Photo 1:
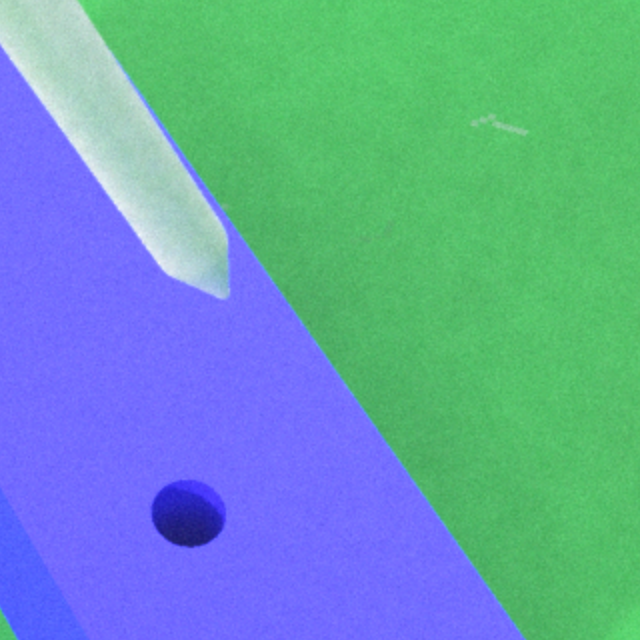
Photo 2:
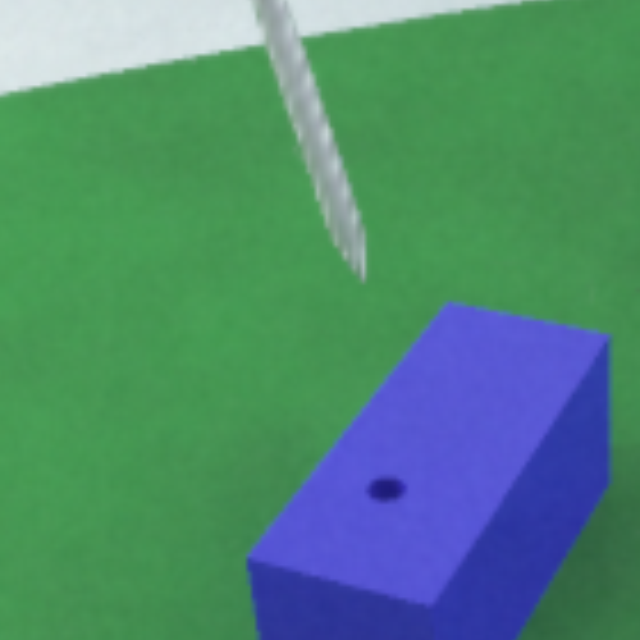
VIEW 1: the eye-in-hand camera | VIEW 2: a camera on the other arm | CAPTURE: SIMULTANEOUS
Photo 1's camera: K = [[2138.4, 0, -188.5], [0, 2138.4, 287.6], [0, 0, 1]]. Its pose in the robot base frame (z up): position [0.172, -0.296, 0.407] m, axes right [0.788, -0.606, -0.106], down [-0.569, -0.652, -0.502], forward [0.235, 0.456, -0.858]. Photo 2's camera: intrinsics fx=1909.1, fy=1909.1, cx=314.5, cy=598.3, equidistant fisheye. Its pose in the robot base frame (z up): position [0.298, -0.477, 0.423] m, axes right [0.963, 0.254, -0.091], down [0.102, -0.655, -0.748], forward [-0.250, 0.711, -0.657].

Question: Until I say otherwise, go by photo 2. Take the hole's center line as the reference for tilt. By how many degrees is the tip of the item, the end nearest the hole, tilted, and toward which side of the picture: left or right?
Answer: 13° to the right

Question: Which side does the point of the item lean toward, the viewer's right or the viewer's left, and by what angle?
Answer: The viewer's right, 13°

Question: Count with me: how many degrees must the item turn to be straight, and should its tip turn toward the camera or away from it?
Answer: 16 degrees, away from the camera.

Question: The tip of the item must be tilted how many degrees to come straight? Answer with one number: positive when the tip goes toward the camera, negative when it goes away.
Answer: -16°

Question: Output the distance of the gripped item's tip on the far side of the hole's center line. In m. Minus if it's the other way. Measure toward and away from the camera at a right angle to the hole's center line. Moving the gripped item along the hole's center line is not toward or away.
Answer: -0.0012

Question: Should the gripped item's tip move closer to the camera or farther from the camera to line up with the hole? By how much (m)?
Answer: 0.0012 m farther

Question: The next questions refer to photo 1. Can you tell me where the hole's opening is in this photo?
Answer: (188, 513)

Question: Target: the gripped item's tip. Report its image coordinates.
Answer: (224, 294)

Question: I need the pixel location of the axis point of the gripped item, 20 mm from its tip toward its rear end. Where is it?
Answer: (131, 158)

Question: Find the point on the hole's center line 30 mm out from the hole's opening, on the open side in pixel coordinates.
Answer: (206, 349)

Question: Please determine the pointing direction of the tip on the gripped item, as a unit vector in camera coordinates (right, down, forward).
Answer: [0.45, 0.44, 0.78]

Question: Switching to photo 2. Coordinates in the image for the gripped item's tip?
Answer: (364, 281)

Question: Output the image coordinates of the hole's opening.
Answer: (386, 489)

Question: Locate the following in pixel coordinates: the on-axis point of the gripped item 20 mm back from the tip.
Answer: (321, 156)

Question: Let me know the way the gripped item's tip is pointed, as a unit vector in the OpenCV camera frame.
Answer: [0.31, 0.86, 0.40]

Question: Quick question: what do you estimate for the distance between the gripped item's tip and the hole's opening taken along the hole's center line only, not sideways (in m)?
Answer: 0.0403

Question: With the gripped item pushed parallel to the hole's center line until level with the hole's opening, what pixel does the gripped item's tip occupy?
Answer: (383, 494)

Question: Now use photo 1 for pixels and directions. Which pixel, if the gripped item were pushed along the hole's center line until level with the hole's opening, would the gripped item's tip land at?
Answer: (197, 526)
